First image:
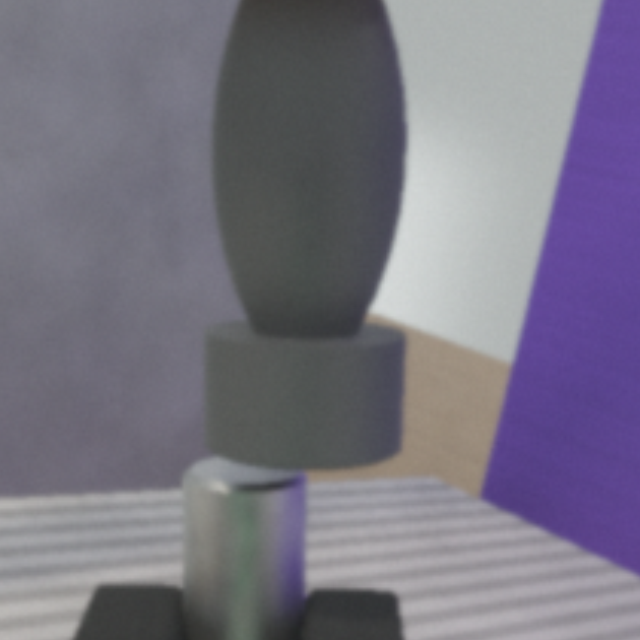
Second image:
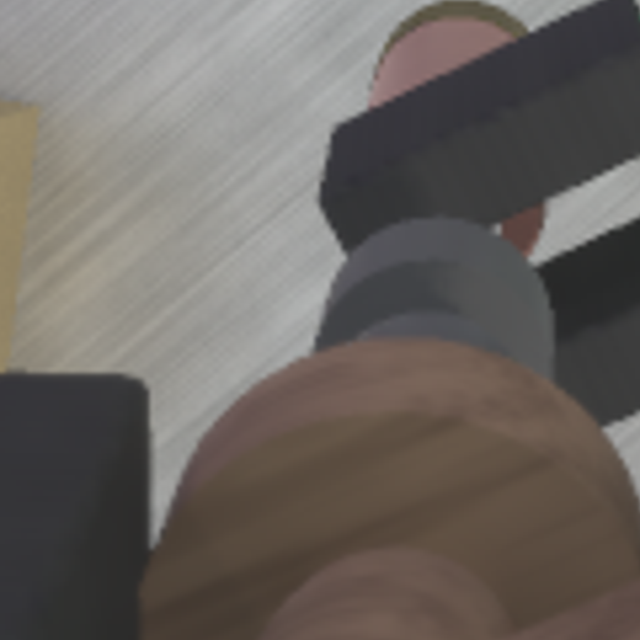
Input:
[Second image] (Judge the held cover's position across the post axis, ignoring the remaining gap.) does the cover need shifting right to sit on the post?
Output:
no

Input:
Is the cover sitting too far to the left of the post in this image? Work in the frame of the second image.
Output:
No

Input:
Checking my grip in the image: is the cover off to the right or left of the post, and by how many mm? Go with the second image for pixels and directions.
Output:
Right, 1 mm

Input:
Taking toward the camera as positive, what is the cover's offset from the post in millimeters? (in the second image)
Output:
6 mm

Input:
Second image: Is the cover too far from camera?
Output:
No

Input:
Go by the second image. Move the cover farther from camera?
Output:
Yes
